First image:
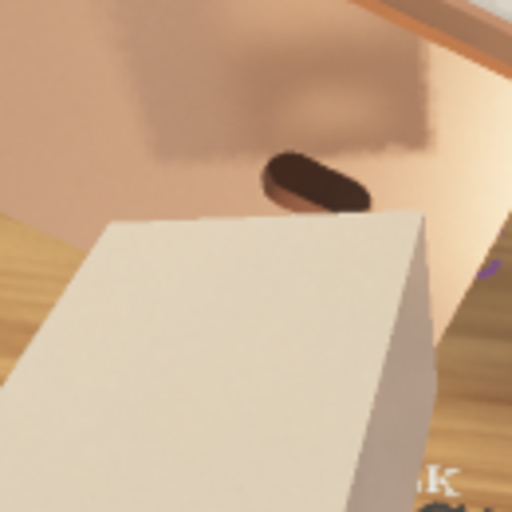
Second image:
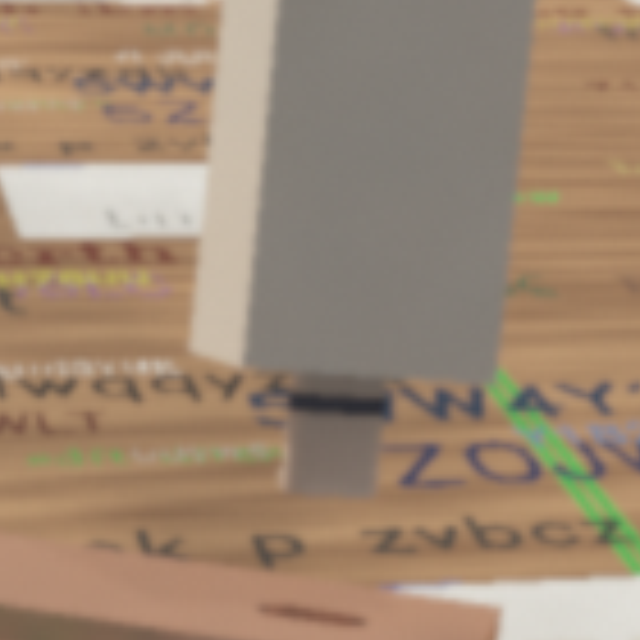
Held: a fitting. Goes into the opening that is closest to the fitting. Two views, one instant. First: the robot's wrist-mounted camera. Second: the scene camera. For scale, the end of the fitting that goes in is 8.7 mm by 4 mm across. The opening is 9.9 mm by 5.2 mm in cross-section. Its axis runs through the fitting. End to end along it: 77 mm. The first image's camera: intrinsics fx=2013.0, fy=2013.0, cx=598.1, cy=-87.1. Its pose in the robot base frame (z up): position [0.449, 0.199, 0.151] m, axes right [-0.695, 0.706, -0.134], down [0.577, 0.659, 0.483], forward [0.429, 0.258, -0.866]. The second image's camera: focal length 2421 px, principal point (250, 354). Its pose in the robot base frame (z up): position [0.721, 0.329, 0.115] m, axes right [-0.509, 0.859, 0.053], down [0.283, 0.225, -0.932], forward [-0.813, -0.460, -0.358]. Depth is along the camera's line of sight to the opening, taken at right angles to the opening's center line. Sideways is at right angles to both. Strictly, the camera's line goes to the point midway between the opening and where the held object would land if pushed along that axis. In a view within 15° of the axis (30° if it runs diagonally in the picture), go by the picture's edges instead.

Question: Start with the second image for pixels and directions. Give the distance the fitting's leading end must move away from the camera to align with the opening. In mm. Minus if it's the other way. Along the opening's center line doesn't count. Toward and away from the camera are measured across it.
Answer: 0
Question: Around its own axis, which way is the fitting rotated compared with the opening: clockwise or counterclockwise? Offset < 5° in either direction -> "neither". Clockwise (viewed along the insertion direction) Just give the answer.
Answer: Counterclockwise
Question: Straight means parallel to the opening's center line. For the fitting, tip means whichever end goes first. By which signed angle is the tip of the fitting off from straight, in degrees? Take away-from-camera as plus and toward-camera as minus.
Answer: -2°
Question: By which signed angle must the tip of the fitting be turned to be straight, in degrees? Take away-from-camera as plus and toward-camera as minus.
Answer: +2°
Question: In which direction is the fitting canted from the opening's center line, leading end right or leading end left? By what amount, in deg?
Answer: 1° right
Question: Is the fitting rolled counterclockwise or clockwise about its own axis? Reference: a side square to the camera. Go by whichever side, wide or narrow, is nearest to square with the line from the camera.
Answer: Counterclockwise
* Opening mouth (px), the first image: (316, 192)
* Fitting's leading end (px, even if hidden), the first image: (298, 247)
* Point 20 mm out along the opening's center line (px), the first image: (277, 299)
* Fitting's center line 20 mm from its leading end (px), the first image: (252, 360)
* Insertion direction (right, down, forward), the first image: [0.01, -0.26, 0.96]
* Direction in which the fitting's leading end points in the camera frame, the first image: [0.02, -0.23, 0.97]
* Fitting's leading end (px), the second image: (328, 493)
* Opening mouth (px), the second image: (312, 615)
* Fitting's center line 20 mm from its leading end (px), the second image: (351, 264)
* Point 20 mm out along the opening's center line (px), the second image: (338, 389)
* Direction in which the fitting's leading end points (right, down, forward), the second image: [-0.10, 0.99, 0.07]
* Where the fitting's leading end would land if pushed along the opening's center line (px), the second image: (314, 615)
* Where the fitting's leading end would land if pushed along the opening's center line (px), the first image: (318, 192)
